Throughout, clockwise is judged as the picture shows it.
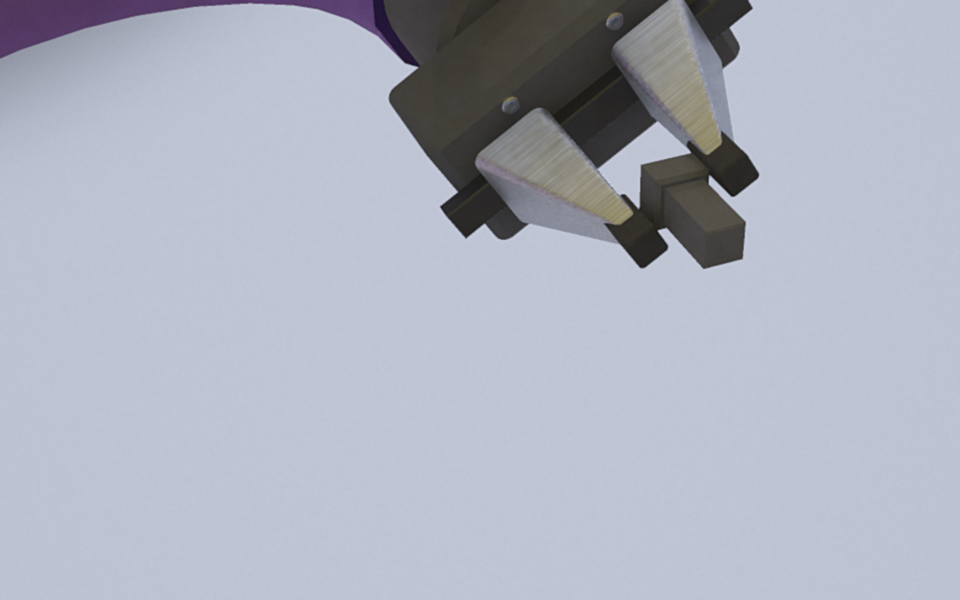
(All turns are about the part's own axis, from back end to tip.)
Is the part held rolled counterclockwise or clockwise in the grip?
clockwise
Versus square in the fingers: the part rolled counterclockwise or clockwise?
clockwise
